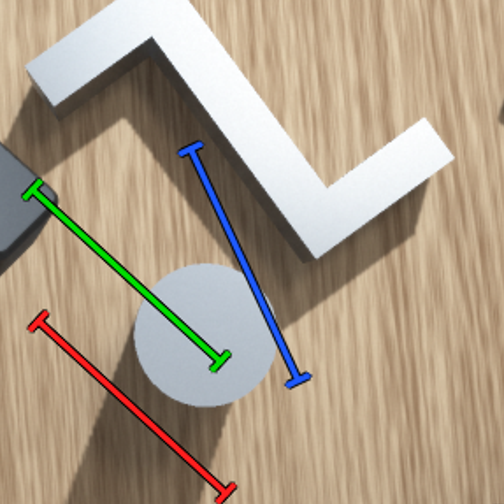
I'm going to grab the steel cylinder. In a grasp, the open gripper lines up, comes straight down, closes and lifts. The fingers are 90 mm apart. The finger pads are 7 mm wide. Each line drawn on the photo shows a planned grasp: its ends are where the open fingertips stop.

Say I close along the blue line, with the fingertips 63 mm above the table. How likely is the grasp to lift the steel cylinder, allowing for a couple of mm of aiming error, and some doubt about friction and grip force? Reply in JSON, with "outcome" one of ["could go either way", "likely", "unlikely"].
{"outcome": "unlikely"}
